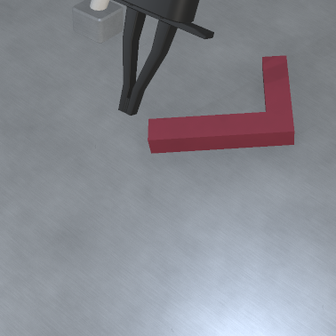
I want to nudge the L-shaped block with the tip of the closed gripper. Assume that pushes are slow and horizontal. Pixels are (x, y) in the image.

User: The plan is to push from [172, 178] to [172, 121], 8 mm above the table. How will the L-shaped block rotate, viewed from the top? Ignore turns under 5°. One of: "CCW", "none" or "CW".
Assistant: CW
